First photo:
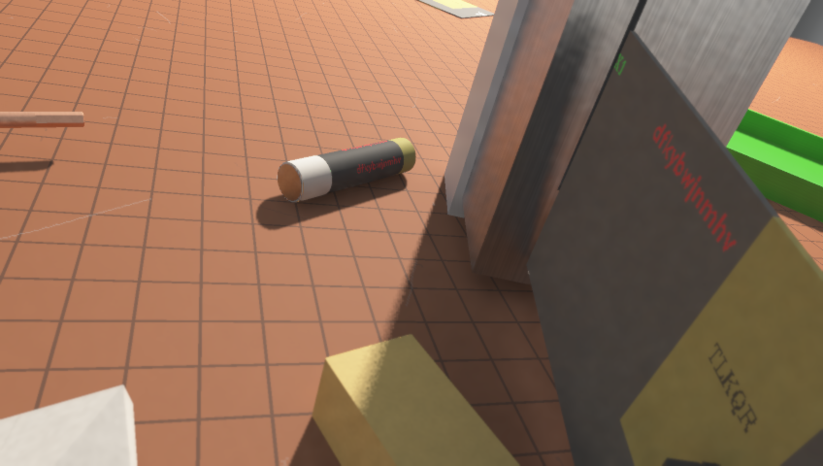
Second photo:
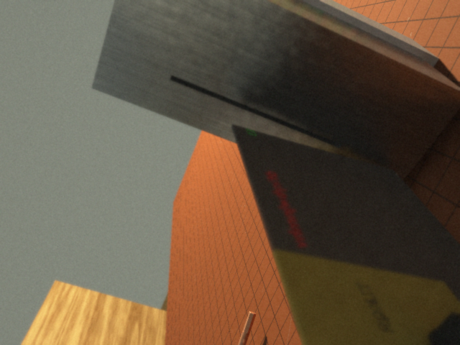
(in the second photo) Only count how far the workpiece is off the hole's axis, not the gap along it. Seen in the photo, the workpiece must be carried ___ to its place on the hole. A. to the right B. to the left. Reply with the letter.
B
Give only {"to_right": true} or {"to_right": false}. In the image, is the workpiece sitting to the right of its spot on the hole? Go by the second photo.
{"to_right": true}
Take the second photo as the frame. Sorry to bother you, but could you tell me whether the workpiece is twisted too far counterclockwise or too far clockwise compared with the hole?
Counterclockwise
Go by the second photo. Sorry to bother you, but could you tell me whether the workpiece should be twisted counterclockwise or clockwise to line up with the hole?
Clockwise
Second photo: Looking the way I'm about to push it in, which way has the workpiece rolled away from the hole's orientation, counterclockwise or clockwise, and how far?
Counterclockwise, 3°.
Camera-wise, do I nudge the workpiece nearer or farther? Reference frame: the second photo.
nearer
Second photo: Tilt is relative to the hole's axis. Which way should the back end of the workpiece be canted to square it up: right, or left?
It should be canted left.
